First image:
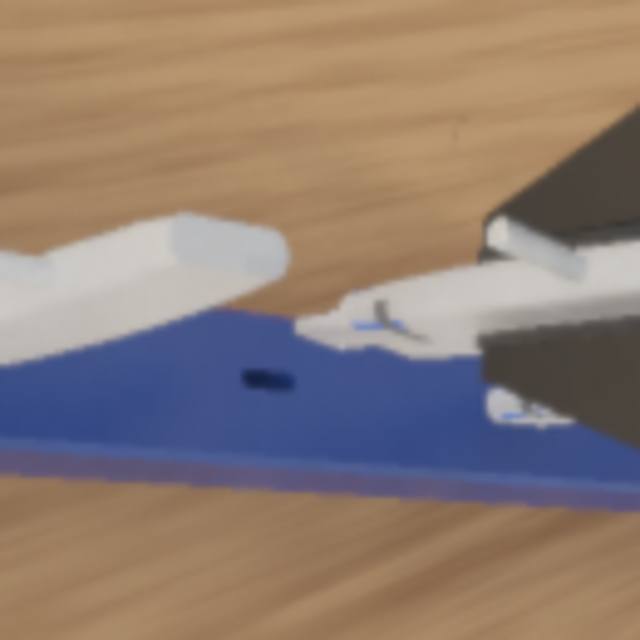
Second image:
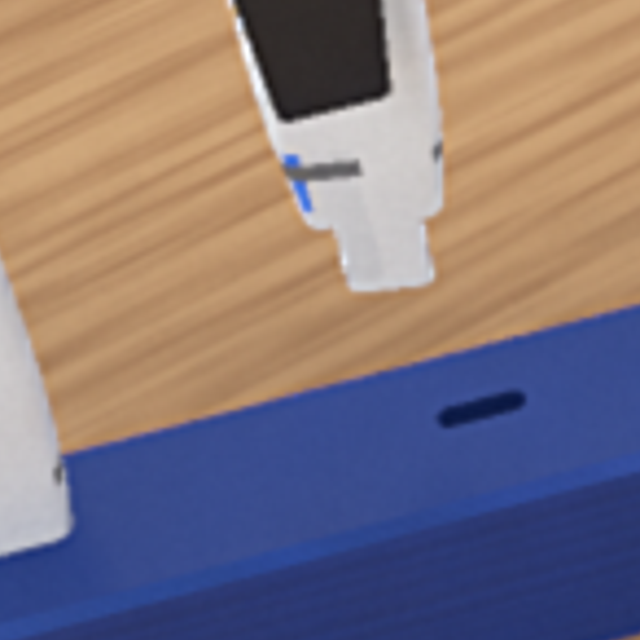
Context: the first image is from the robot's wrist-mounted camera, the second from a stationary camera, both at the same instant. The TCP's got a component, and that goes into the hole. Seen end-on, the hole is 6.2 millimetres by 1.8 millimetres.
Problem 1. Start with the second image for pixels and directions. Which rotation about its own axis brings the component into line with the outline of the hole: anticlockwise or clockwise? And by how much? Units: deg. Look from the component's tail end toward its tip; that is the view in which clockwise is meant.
10° anticlockwise

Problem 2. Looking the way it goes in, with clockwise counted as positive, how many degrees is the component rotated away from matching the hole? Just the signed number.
+10

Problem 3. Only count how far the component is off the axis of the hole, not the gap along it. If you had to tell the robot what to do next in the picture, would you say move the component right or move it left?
I'd say move it right.

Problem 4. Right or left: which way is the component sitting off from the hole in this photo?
left

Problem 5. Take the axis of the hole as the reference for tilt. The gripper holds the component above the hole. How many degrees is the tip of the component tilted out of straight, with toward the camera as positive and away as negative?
-5°

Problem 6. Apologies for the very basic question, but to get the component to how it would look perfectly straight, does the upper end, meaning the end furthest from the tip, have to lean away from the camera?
Yes

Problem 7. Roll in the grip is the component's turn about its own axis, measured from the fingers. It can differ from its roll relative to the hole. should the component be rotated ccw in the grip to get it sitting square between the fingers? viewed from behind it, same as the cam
yes

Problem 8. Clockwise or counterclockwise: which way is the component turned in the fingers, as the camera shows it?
clockwise

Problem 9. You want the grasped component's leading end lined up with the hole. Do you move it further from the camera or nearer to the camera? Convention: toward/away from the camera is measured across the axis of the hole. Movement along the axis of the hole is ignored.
nearer

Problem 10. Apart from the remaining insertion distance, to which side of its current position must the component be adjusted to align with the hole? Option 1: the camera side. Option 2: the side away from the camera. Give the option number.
1

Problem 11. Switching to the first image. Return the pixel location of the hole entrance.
(268, 380)

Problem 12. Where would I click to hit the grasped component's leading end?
(319, 333)

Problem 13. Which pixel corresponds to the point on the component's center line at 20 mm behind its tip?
(488, 311)

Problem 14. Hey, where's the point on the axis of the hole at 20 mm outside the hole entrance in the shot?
(418, 346)

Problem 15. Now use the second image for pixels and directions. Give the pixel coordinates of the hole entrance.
(481, 409)

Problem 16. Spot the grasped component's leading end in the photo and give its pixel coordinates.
(391, 281)

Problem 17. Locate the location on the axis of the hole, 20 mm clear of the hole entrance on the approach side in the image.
(438, 203)

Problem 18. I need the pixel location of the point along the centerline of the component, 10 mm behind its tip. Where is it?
(369, 182)

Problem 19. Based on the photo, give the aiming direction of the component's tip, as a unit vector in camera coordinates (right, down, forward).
[0.06, 0.74, 0.67]

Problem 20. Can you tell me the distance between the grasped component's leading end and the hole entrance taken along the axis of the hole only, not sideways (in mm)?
12

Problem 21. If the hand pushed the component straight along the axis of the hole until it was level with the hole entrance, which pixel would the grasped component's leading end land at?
(419, 403)

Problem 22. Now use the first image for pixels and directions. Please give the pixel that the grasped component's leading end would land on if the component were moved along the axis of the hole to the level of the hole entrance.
(233, 355)
